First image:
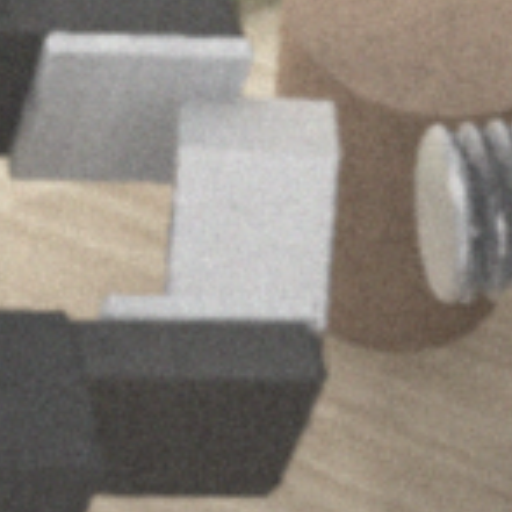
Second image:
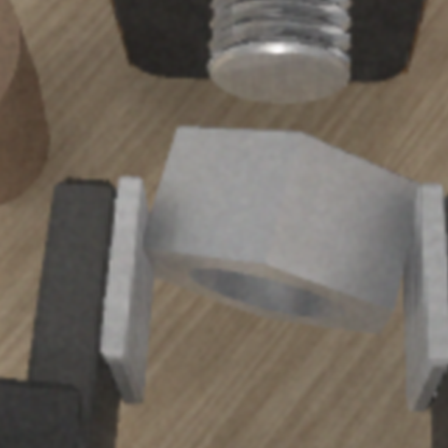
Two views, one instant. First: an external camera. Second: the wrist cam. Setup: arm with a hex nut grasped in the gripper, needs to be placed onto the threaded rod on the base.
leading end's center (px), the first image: [322, 268]
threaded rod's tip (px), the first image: [435, 216]
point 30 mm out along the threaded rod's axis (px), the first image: [99, 249]
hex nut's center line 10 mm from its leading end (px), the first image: [209, 260]
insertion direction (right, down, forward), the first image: [0.99, -0.11, 0.08]
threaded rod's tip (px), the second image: [279, 78]
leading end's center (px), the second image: [298, 176]
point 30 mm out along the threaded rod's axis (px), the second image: [272, 351]
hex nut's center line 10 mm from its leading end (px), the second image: [274, 262]
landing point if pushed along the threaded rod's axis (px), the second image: [299, 89]
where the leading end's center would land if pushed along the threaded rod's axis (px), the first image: [436, 257]

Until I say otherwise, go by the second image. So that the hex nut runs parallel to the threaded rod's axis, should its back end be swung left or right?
right

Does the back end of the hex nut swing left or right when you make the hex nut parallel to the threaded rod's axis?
right

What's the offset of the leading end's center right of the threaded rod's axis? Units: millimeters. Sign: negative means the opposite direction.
+2

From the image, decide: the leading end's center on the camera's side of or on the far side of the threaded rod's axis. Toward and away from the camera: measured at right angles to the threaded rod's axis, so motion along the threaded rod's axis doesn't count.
far side

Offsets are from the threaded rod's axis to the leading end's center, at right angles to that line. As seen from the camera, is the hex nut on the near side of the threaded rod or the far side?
far
